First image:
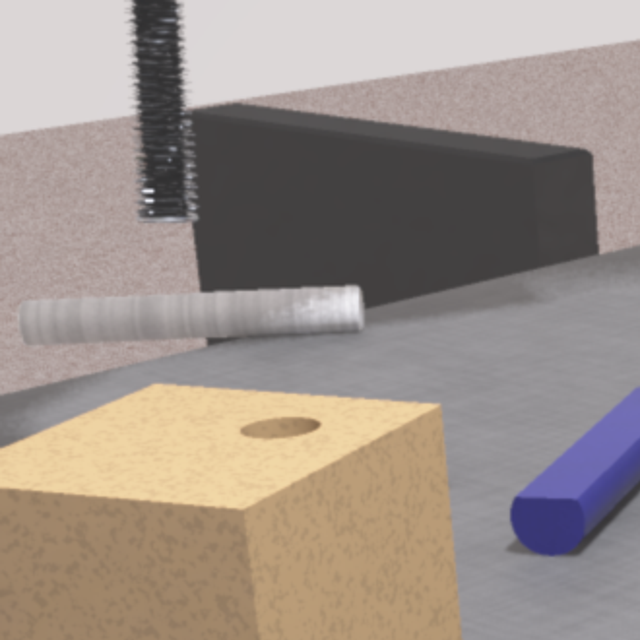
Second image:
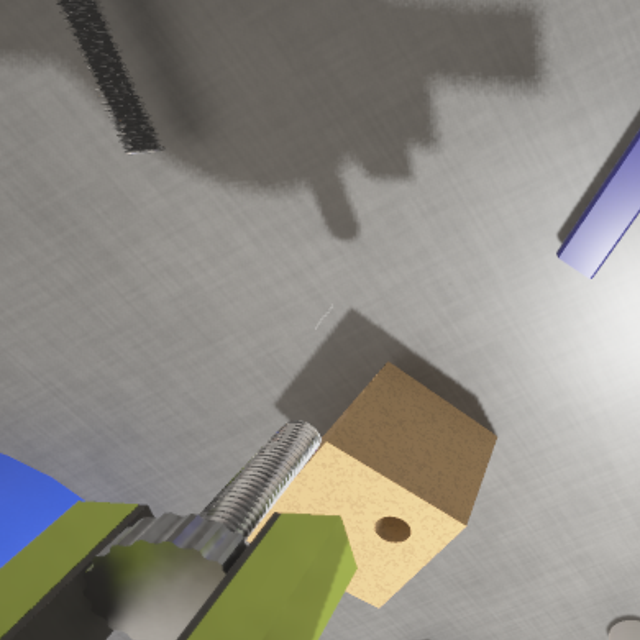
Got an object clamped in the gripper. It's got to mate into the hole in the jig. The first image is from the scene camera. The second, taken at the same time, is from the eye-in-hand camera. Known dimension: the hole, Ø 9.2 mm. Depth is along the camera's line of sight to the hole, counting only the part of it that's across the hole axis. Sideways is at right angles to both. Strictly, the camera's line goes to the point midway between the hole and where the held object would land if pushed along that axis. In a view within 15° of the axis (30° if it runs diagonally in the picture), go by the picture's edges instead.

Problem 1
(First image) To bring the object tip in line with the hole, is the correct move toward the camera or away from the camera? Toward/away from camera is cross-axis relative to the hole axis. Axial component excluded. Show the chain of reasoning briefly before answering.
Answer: The first image: tip at [167, 221], hole at [280, 427]
The second image: tip at [300, 436], hole at [392, 529]
Let g be the gap along the axis, d the offset away from the first image's camera, and s the offset to the right in the first image
s ≈ -10.4 mm
In the first image it looks 27.6 mm out along the axis: 0.97 g + 0.26 d = 27.6
In the second image it looks -10.9 mm out along the axis: 0.72 g - 0.65 d - 0.25 s = -10.9
Solving: g = 17.6 mm, d = 40.3 mm
Answer: Toward
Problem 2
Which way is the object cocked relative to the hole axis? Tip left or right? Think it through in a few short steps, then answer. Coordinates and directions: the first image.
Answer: Tip at [167, 221]
20 mm back along its center line: [158, 61]
If it were straight, that would be at [147, 62]
The difference has a component of 11.1 px right
At about 8.29 px/mm, that's 11.1 / 8.29 = 1.3 mm
Its rear end leans asin(1.3 / 20) = 4° that way, so its tip points left
Answer: Left
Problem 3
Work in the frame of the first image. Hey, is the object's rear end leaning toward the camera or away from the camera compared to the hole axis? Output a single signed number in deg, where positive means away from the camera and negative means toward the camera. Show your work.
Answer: Tip at [167, 221]
20 mm back along its center line: [158, 61]
If it were straight, that would be at [147, 62]
The difference has a component of 2.0 px away from the camera
At about 0.95 px/mm, that's 2.0 / 0.95 = 2.1 mm
Its rear end leans asin(2.1 / 20) = 6° that way, so its tip points toward the camera
Answer: 6
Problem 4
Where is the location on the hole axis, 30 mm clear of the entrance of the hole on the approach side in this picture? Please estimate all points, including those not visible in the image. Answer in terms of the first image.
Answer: [251, 170]
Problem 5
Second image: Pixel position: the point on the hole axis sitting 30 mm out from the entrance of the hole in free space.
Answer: [346, 623]
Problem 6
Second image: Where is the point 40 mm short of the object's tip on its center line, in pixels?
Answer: [188, 568]
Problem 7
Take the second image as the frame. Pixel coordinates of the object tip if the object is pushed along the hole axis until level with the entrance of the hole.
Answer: [336, 393]
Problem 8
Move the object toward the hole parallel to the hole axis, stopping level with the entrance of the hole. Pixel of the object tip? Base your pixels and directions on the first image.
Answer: [184, 355]
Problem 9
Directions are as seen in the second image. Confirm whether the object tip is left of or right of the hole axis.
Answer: Left
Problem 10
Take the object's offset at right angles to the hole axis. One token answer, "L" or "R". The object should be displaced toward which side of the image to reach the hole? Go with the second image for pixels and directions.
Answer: R
